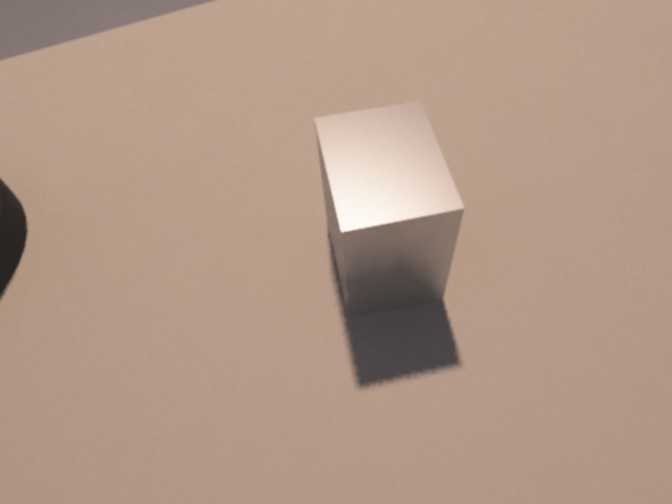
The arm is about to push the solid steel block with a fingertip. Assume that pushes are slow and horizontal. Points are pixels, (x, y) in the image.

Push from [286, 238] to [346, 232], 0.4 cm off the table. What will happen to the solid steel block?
It slides, and turns clockwise by about 25° (seen from above).
